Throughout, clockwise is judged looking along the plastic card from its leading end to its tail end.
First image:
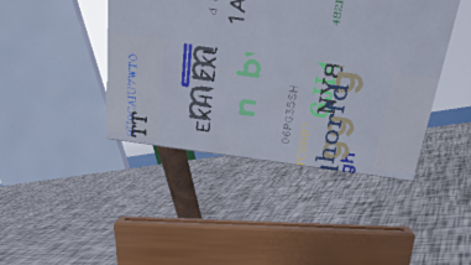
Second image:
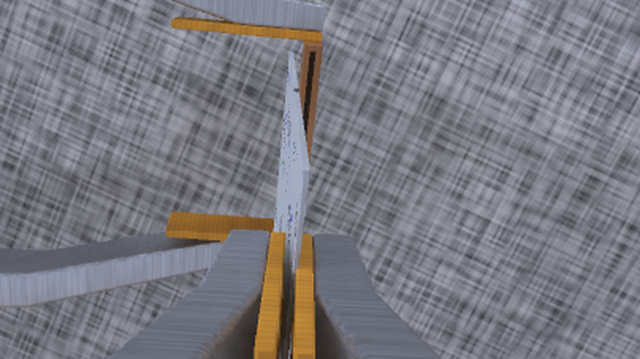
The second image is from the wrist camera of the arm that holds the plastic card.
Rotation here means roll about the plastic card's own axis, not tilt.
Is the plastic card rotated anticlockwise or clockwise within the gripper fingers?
Anticlockwise
